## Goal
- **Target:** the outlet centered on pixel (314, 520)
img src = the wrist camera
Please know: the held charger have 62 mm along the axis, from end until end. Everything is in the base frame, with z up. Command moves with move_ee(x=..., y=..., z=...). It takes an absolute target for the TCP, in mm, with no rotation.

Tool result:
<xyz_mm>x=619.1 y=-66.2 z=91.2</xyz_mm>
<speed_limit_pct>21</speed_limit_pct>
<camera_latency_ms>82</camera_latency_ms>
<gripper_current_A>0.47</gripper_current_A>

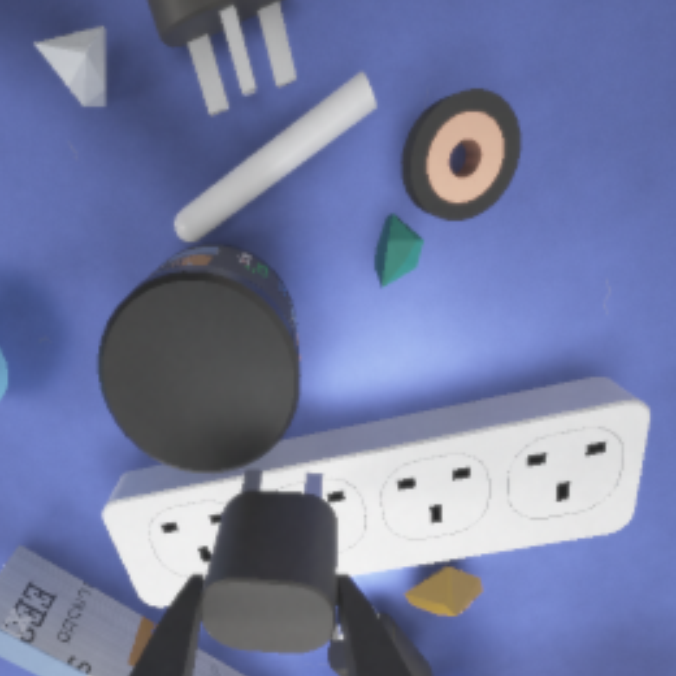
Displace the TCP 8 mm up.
move_ee(x=619.1, y=-66.2, z=99.2)
